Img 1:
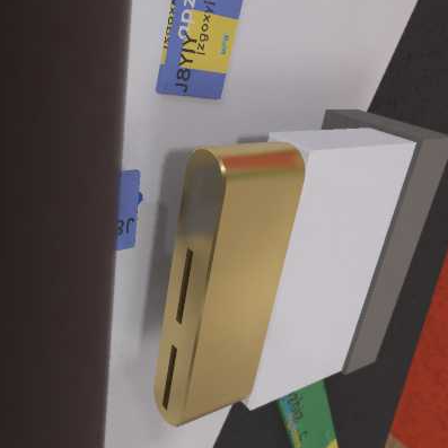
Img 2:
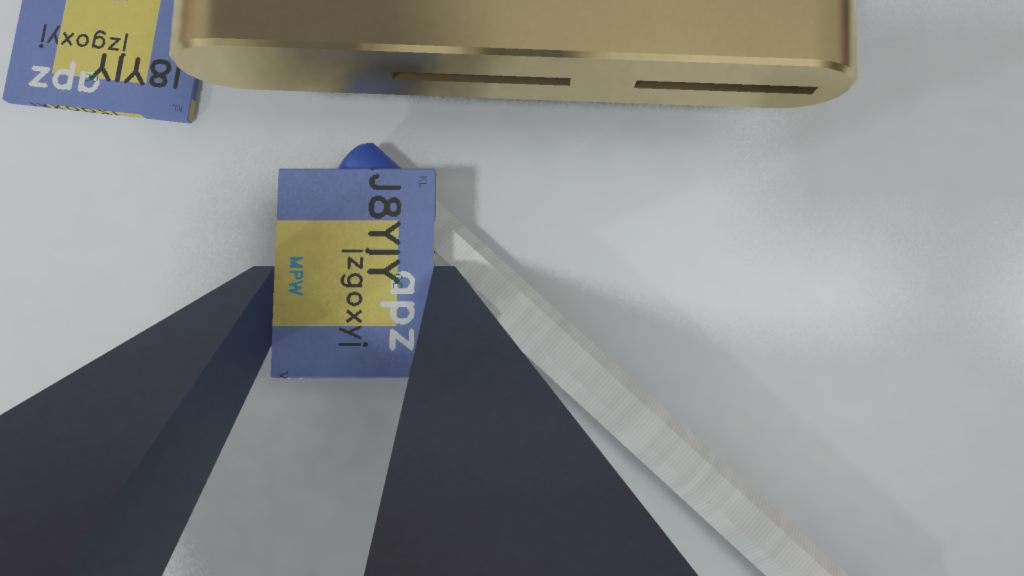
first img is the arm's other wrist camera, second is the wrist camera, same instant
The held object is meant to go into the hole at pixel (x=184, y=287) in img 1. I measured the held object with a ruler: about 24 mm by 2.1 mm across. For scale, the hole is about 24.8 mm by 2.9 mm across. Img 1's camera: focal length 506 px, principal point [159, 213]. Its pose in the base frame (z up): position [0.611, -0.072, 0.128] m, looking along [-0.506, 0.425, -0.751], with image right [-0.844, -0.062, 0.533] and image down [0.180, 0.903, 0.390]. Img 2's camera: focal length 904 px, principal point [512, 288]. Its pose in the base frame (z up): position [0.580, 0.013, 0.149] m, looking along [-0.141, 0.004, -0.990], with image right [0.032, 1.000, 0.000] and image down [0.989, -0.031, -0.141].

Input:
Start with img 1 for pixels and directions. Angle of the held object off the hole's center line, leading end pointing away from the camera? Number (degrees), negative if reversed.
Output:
-1
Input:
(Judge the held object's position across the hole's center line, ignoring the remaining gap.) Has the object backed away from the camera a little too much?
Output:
Yes
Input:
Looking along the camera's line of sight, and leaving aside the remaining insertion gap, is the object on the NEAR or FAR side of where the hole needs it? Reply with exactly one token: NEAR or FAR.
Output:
FAR
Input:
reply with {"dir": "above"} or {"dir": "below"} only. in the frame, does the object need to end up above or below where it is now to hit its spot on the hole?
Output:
{"dir": "below"}
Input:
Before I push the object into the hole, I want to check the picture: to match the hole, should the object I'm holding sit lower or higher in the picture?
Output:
lower
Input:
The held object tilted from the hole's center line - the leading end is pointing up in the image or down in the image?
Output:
Up
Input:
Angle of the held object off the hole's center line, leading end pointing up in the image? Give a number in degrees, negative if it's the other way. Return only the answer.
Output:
2
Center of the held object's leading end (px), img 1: [136, 209]
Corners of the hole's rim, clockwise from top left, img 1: [187, 247], [193, 252], [181, 325], [175, 319]
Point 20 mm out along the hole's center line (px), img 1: [124, 301]
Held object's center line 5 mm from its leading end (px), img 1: [121, 211]
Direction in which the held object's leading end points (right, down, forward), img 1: [0.84, -0.15, 0.52]
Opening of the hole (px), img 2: [480, 78]
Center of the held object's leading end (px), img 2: [357, 170]
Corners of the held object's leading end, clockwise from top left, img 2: [278, 168], [435, 168], [436, 171], [281, 171]
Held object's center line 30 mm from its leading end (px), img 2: [353, 364]
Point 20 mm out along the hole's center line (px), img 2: [474, 220]
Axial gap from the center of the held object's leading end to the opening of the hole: 9.1 mm
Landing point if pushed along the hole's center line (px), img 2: [361, 113]
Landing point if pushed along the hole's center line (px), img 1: [162, 205]
